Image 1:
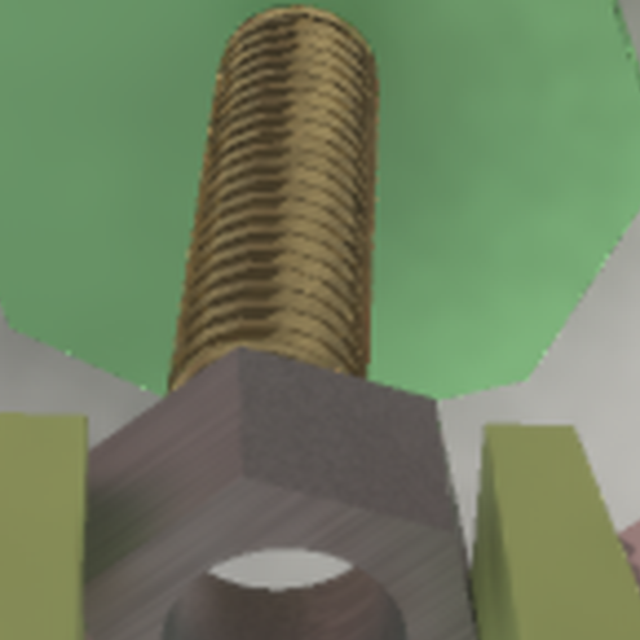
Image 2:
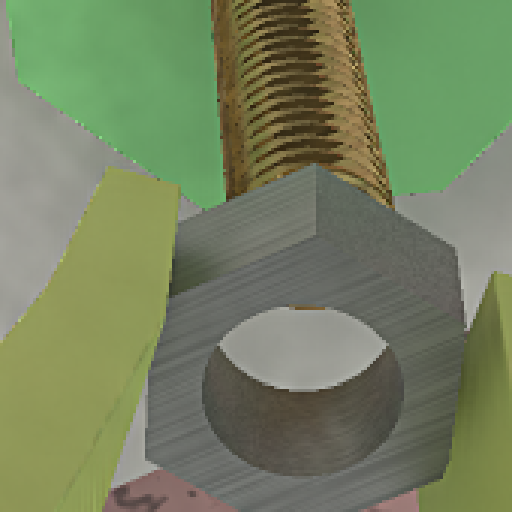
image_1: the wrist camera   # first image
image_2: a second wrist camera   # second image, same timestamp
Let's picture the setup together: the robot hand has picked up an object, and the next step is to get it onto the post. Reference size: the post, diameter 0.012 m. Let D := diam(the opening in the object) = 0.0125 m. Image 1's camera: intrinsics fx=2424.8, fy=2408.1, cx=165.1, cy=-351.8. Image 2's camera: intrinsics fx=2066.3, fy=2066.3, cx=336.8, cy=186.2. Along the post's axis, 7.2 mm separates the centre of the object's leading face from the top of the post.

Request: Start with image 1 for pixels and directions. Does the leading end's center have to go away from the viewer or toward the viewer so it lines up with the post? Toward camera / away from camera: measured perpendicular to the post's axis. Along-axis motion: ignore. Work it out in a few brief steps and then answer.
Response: Image 1: leading end at (277, 501), post at (264, 428)
Image 2: leading end at (303, 310), post at (315, 244)
Let g be the gap along the axis, d the offset away from image 1's camera, and s the offset to the right in image 1
s ≈ 1.1 mm
In image 1 it looks 3.7 mm out along the axis: 0.62 g + 0.78 d = 3.7
In image 2 it looks 4.2 mm out along the axis: 0.54 g - 0.75 d - 0.38 s = 4.2
Solving: g = 7.2 mm, d = -1.0 mm
Answer: away
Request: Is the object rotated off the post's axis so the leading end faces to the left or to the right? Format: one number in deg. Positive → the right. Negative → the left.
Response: -5
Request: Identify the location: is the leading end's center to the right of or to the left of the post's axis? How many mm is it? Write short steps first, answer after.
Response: Leading end at (277, 501), post at (264, 428)
Gap along the axis ≈ 7.2 mm
Pushed straight on, it lands at (284, 417)
Its miss has a component of 19.5 px to the right
Scale that way ≈ 17.46 px/mm
Offset = 19.5 / 17.46 = 1.1 mm
Answer: right, 1.1 mm
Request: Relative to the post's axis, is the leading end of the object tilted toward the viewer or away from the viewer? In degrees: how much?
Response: toward, 2°
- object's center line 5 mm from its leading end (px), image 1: (280, 568)
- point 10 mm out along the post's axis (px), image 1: (252, 548)
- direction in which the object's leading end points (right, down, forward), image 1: [0.01, -0.39, 0.92]
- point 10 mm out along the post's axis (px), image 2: (327, 326)
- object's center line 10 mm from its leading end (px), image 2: (302, 391)
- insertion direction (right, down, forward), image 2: [-0.09, -0.51, 0.86]
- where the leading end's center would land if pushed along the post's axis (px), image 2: (295, 251)
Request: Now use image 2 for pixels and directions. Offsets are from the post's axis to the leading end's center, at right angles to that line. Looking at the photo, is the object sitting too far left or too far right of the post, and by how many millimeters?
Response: Too far left, 1.4 mm
